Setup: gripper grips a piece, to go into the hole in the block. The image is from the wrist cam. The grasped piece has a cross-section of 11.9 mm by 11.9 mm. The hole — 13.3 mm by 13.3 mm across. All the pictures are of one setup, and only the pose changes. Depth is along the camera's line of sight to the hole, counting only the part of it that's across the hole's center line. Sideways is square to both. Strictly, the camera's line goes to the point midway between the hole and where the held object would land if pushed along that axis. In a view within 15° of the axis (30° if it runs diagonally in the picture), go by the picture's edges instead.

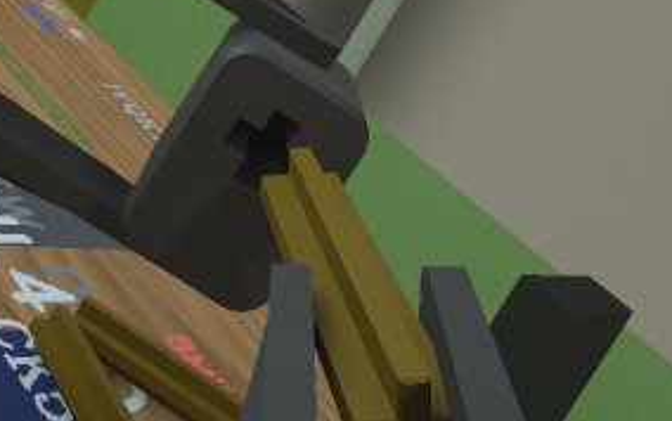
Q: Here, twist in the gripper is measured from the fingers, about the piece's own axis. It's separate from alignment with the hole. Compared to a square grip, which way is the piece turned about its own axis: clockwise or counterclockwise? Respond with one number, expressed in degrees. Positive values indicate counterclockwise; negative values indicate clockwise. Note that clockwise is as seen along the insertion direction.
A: -1

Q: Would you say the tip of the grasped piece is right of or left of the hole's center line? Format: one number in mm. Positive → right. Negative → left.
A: 5.2
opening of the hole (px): (266, 152)
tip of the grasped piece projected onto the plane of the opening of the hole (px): (297, 173)
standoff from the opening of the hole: 5.7 mm

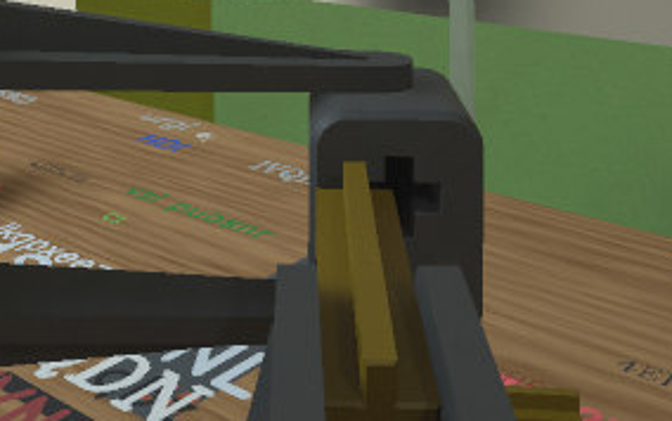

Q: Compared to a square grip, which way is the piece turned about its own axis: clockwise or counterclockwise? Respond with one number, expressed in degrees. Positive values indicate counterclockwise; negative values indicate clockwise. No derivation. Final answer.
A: 0

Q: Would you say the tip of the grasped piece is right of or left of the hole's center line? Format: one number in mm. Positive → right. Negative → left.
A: -7.2
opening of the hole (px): (399, 197)
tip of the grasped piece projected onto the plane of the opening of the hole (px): (352, 187)
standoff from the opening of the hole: 5.7 mm

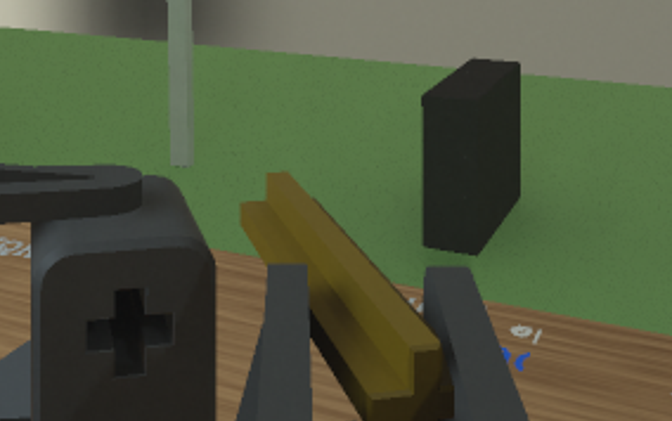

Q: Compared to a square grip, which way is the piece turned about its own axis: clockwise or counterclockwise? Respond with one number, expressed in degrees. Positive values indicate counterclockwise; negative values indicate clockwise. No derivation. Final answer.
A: 0

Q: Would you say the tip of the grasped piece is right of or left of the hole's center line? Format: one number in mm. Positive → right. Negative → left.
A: 27.9
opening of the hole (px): (130, 332)
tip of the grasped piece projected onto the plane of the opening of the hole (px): (272, 204)
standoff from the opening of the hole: 2.4 mm
